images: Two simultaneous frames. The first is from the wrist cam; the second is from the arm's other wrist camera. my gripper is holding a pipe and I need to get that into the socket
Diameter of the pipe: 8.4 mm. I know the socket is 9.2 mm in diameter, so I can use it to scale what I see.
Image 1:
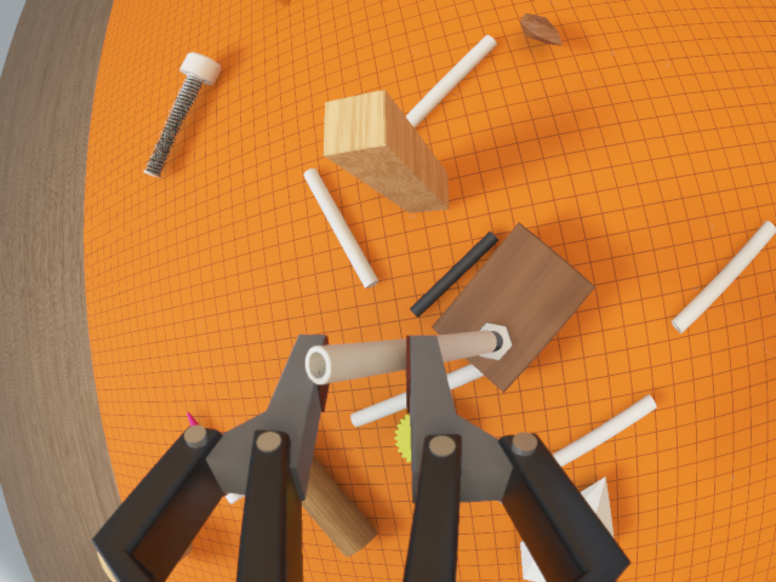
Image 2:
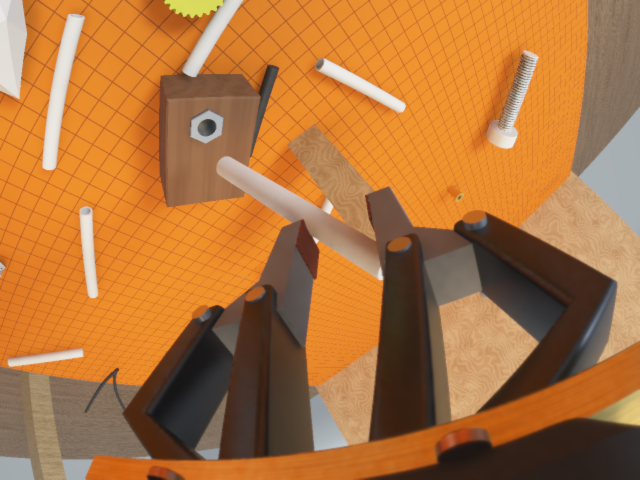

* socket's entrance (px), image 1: [492, 341]
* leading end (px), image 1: [486, 341]
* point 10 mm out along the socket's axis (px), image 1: [490, 343]
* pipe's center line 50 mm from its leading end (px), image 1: [402, 354]
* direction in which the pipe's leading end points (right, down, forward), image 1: [0.62, 0.04, 0.78]
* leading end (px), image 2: [225, 166]
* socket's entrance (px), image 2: [207, 127]
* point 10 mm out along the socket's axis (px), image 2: [211, 138]
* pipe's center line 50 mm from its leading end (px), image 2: [310, 218]
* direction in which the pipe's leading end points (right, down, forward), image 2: [-0.72, -0.45, 0.53]
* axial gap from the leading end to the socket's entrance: 29.3 mm
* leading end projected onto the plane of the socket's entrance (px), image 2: [209, 131]
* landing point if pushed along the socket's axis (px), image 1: [493, 335]
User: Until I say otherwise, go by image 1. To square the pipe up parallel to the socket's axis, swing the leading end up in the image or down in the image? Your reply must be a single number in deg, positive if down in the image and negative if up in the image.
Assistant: -1
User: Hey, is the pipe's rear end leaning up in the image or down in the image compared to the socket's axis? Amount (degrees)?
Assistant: up, 1°
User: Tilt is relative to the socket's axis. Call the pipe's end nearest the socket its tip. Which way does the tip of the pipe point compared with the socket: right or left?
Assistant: Right
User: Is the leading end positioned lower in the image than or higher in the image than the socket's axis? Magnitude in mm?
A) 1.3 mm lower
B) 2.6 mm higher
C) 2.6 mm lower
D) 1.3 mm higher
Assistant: B
